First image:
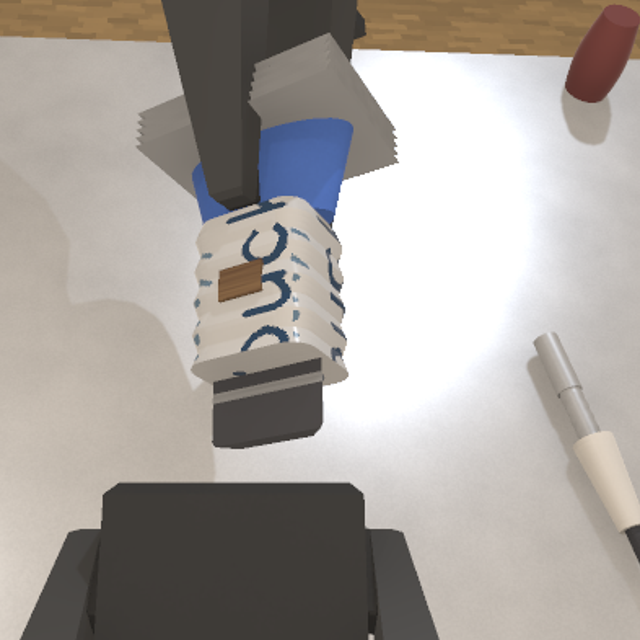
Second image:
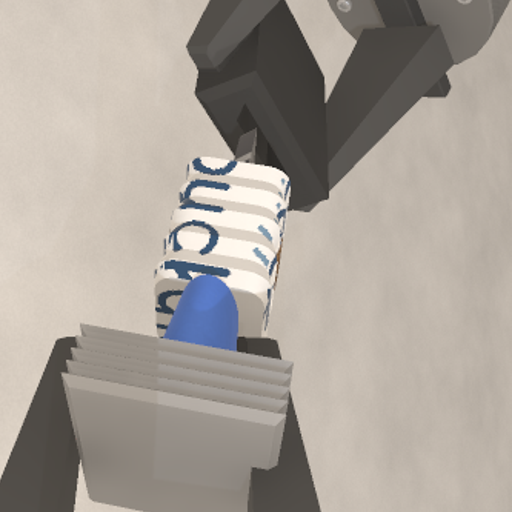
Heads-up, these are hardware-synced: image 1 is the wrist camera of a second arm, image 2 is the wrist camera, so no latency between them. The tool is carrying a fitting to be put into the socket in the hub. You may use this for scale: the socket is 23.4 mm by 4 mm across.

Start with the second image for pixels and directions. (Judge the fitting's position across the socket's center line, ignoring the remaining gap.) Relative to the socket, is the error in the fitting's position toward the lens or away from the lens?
Toward the lens
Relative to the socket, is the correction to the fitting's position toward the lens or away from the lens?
Away from the lens
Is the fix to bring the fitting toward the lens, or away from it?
Away from the lens, 1 mm.
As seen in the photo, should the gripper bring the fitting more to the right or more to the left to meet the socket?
It should bring it more to the right.
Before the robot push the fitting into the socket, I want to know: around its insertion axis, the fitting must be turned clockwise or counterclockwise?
Counterclockwise
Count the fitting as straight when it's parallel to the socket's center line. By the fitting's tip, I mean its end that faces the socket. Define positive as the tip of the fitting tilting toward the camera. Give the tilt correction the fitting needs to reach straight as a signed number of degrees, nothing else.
-4
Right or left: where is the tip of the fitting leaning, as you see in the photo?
right
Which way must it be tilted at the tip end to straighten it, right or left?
left
